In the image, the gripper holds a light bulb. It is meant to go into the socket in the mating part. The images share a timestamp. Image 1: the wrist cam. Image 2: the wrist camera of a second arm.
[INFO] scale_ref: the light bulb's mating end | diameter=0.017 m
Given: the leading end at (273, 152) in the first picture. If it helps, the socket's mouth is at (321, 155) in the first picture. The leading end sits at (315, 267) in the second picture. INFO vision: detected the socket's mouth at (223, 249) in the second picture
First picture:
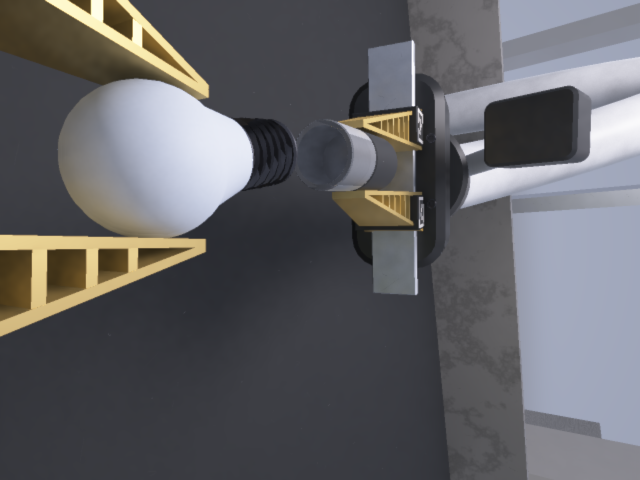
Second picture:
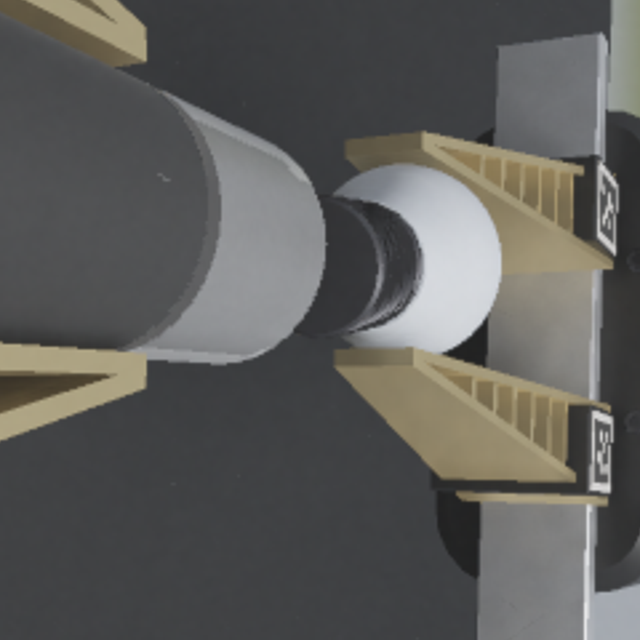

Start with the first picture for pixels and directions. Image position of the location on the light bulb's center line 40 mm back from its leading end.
(127, 164)
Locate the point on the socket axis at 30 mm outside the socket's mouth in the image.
(260, 143)
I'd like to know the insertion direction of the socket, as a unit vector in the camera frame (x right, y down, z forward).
[0.49, -0.10, 0.86]
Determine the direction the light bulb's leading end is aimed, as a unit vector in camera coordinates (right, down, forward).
[0.55, -0.24, 0.80]
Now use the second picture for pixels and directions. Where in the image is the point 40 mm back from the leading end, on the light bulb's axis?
(413, 263)
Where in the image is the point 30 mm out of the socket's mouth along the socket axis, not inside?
(355, 283)
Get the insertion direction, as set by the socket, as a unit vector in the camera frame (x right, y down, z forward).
[-0.30, 0.00, -0.95]
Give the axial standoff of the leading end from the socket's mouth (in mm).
22.6 mm
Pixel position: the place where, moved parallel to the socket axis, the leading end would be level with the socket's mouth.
(207, 237)
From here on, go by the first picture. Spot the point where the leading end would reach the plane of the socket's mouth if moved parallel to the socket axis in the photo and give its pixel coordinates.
(316, 159)
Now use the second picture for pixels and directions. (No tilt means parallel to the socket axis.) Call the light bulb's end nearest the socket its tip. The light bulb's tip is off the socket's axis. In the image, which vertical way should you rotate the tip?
Up
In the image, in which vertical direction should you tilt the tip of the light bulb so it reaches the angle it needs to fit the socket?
Up
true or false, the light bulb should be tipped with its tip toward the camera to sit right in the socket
false
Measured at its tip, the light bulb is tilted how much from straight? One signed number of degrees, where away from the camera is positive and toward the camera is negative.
-6°
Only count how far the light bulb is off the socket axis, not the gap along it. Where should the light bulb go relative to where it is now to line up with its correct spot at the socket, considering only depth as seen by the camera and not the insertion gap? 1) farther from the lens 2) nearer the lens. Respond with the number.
2
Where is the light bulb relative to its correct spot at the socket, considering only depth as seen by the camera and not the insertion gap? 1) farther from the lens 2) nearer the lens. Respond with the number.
1
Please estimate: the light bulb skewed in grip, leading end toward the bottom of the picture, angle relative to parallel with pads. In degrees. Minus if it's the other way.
14
